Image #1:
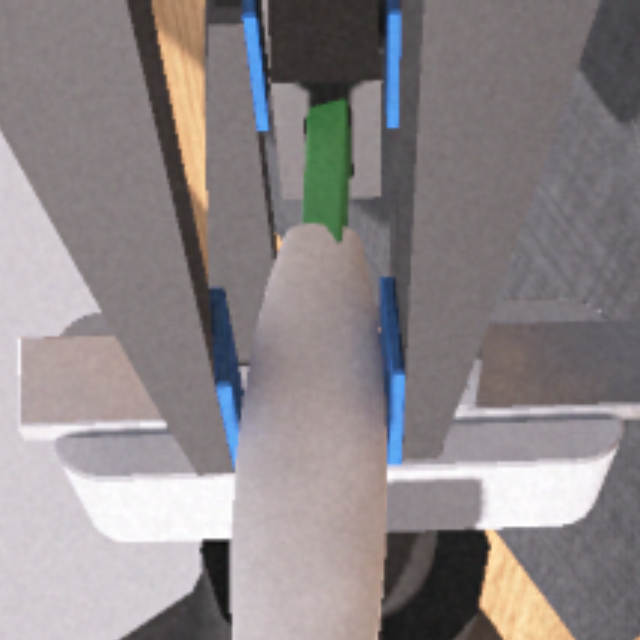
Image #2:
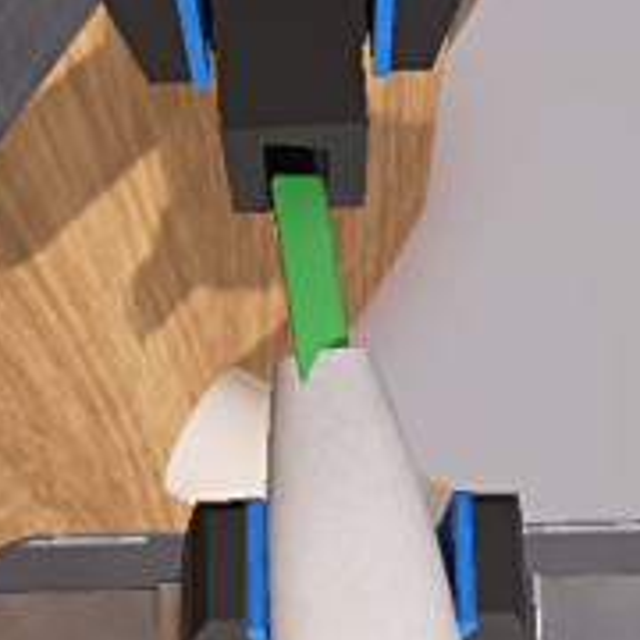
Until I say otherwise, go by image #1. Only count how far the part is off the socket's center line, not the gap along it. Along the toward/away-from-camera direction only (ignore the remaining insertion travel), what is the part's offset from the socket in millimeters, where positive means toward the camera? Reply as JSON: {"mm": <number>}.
{"mm": 3}
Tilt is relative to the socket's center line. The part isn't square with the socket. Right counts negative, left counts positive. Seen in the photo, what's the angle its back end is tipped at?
5°
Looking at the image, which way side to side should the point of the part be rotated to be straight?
Left
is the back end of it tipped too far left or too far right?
left
